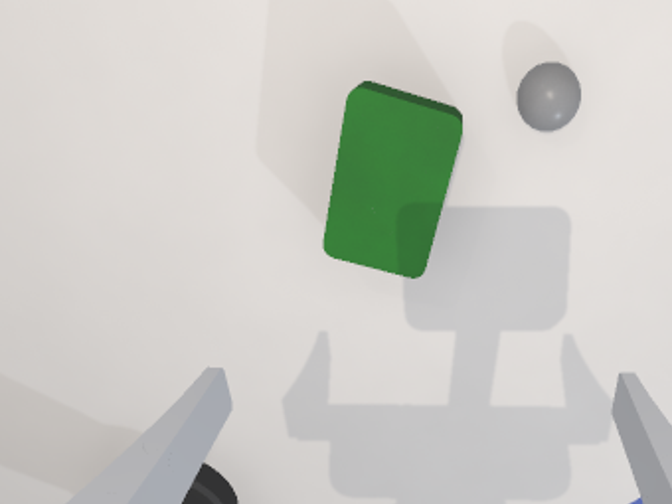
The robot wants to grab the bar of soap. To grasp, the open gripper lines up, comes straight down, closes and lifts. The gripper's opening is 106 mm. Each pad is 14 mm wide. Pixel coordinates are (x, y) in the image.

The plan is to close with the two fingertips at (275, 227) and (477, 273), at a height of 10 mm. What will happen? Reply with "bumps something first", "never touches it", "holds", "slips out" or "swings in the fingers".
holds
